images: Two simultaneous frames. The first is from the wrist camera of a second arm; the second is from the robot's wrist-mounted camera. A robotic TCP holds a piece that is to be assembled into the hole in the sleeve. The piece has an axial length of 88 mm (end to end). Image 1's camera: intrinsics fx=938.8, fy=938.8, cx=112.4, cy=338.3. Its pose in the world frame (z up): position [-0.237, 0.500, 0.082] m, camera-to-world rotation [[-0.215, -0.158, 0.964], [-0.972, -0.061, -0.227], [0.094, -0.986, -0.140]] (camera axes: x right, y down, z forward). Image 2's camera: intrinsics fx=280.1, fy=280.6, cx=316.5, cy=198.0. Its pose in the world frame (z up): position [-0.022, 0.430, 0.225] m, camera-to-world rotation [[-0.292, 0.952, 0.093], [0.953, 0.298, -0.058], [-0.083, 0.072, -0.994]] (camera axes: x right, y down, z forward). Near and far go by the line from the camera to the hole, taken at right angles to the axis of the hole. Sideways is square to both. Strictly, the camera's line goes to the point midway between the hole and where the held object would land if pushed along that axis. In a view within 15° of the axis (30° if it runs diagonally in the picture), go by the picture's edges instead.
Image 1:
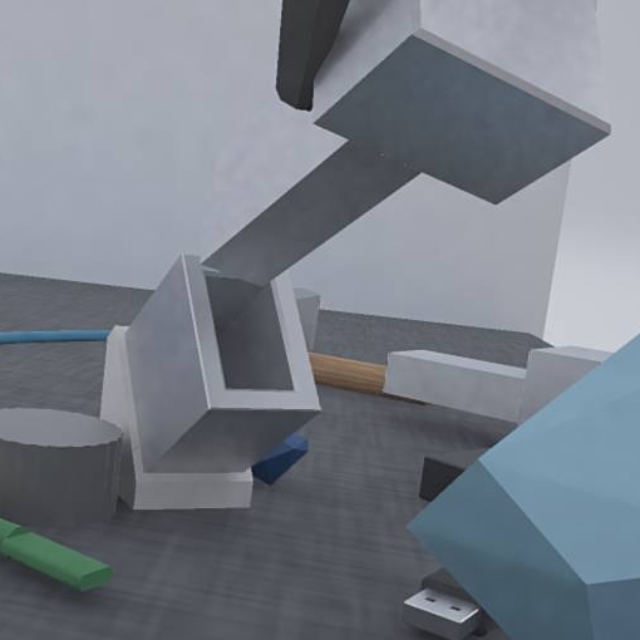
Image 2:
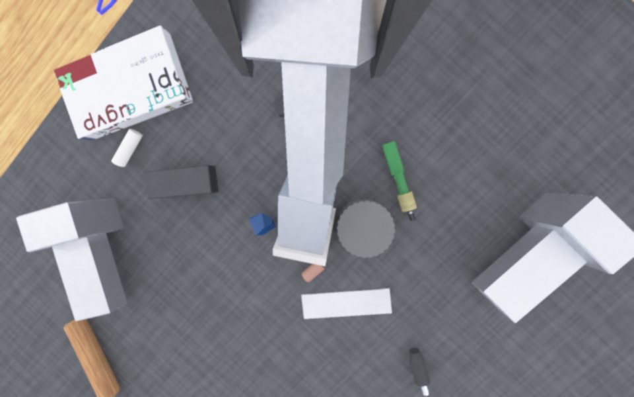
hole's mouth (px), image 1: (250, 330)
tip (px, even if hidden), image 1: (234, 224)
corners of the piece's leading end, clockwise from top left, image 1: (210, 165), (265, 187), (259, 285), (201, 263)
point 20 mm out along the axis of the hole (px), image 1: (288, 290)
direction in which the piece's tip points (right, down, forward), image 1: [-0.43, 0.35, 0.83]
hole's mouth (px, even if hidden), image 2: (312, 177)
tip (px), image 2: (317, 186)
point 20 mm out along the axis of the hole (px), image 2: (315, 149)
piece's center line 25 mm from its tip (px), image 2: (318, 141)
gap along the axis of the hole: 12.8 mm
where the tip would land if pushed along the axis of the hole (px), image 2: (315, 204)
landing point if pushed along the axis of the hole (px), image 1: (213, 251)
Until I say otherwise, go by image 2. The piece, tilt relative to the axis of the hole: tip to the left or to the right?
right
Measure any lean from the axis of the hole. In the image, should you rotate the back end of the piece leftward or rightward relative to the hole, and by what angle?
Rightward, 5°
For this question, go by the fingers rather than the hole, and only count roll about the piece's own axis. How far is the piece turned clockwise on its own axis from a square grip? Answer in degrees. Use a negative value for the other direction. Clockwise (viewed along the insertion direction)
23
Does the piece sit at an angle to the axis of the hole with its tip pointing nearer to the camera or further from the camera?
nearer
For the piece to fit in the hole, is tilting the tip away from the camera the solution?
Yes
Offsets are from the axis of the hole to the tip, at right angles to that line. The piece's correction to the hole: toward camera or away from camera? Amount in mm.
Away from camera, 23.3 mm.
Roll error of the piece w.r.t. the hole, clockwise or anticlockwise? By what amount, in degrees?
13° clockwise
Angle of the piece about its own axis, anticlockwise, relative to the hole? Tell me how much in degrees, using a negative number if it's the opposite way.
-13
